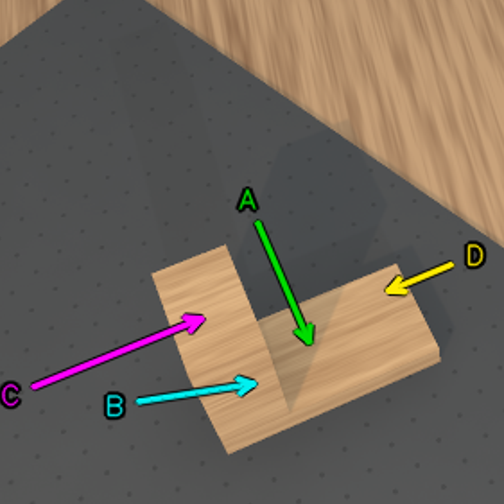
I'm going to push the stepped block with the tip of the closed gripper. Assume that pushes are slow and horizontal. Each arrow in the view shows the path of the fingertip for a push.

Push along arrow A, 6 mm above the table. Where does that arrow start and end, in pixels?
From (257, 223) to (309, 341)

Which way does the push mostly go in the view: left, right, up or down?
down

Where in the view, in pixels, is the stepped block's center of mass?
(261, 350)

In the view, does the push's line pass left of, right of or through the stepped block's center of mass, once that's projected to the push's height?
Right of it

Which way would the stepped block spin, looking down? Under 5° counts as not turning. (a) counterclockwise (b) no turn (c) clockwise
c
